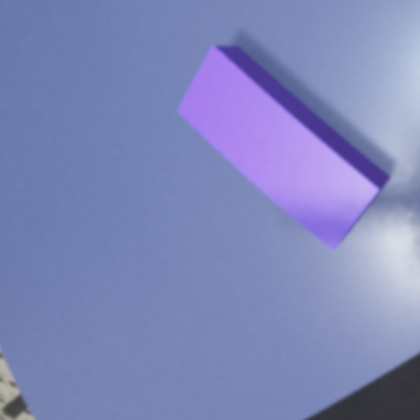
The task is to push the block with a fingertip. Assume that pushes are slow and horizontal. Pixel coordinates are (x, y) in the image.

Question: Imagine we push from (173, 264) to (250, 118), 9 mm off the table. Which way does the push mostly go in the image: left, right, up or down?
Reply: up

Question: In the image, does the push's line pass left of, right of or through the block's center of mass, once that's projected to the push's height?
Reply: Left of it

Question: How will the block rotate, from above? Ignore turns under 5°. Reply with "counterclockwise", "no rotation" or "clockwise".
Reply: clockwise
